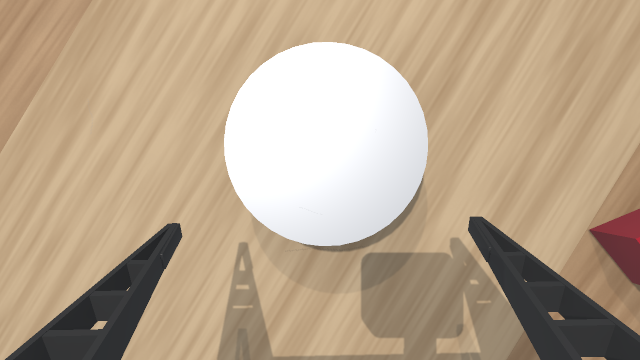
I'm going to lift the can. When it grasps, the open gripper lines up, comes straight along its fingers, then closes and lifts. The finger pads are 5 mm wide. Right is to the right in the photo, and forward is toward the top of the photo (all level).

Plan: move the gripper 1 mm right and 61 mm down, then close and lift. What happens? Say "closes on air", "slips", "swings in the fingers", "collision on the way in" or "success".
slips

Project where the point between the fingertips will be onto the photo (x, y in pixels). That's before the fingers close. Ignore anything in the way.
(325, 211)
